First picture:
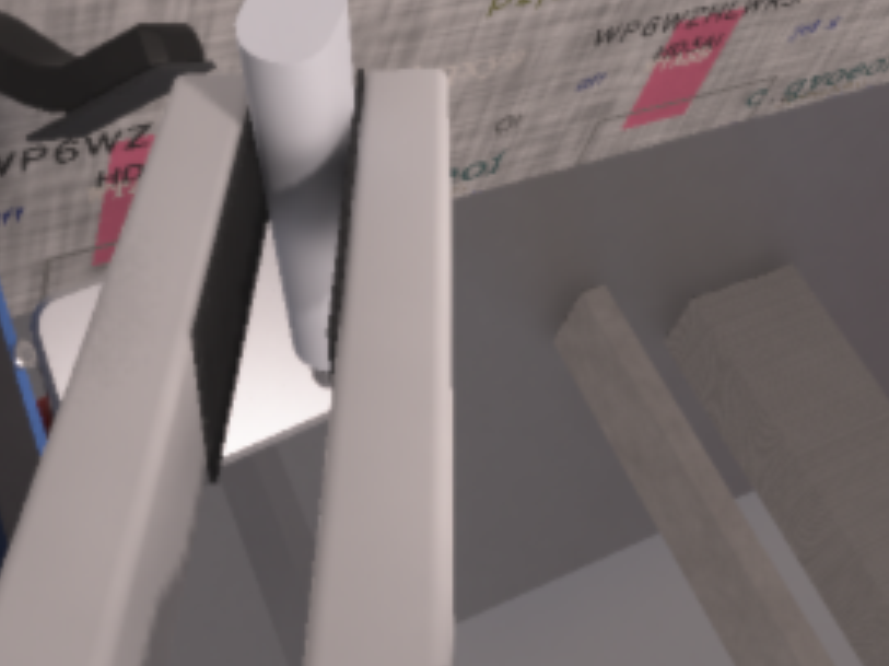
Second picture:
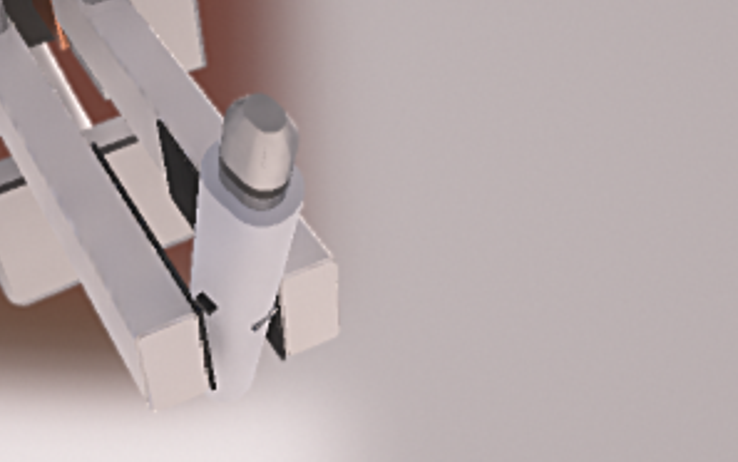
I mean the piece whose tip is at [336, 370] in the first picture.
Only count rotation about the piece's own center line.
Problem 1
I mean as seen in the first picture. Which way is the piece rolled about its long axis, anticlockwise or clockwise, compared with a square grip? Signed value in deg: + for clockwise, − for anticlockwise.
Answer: 20

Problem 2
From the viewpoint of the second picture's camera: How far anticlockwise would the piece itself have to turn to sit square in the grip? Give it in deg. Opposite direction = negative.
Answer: -20

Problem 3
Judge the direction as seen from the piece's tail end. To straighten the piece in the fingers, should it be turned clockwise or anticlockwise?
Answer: Anticlockwise

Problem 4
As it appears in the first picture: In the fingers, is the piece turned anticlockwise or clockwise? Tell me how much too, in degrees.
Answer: 20° clockwise
